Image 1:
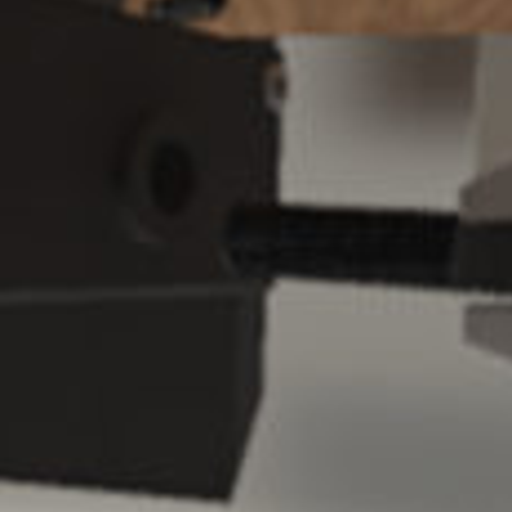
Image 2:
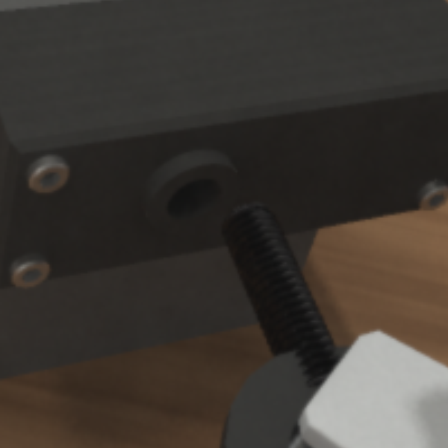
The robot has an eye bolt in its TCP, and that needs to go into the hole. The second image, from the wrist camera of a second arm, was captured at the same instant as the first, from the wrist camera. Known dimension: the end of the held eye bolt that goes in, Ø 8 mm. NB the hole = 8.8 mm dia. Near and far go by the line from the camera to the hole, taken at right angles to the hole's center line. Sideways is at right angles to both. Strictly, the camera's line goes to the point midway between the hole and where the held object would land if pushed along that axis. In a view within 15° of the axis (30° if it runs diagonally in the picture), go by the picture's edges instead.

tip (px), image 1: (239, 238)
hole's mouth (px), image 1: (172, 176)
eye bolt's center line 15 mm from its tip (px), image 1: (382, 247)
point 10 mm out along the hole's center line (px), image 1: (250, 176)
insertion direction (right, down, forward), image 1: [-0.71, -0.04, 0.70]
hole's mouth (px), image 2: (194, 199)
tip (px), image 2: (247, 221)
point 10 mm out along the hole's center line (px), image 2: (222, 252)
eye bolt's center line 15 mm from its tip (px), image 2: (286, 309)
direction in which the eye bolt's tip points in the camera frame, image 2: [-0.24, -0.58, 0.78]
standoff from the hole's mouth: 0.0103 m
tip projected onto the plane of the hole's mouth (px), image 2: (217, 167)
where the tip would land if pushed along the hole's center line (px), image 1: (158, 234)

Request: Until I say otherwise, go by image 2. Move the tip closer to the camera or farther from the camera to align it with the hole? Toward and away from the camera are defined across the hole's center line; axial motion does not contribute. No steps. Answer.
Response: farther

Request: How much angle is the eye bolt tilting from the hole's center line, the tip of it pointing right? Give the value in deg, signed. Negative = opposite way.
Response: 4.4

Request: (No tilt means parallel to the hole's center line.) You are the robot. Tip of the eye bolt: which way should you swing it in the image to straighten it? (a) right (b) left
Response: b

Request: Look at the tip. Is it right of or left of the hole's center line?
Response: right

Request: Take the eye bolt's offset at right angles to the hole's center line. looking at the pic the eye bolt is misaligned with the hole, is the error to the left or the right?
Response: to the right

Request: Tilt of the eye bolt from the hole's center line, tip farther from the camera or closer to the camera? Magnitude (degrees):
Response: 3.8° farther

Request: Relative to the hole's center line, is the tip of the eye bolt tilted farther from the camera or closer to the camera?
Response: farther
